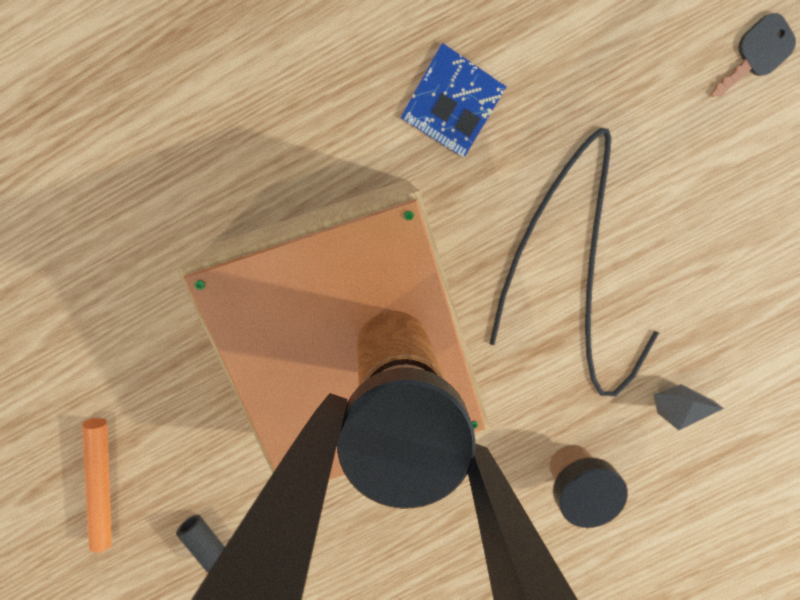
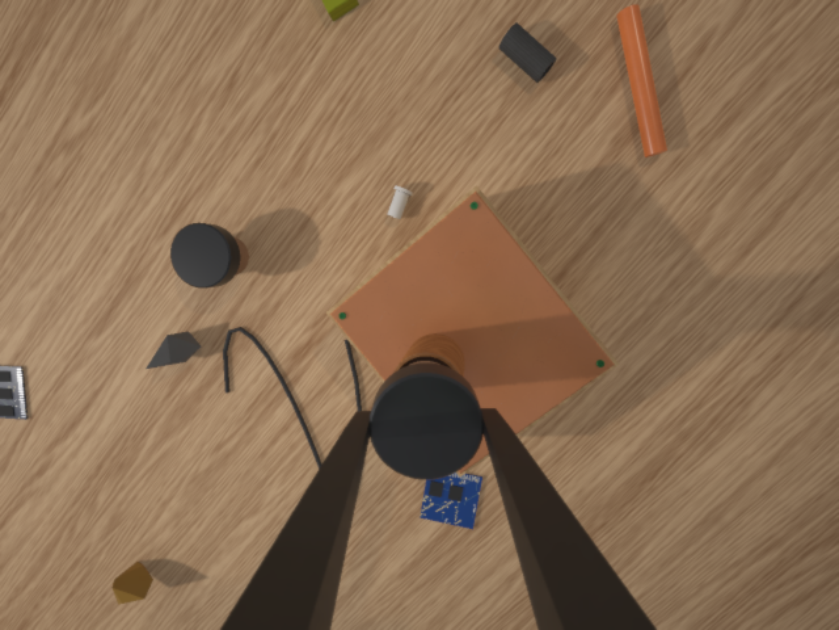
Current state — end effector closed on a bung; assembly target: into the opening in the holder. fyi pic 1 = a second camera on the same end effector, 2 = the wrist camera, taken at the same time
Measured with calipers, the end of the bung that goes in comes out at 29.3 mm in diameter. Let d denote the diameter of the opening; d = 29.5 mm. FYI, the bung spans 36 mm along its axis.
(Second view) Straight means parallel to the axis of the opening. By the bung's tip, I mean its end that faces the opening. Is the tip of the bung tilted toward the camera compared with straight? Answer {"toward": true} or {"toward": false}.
{"toward": true}
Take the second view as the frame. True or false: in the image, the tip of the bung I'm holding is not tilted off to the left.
False
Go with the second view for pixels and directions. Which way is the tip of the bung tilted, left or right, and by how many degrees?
Left, 7.9 degrees
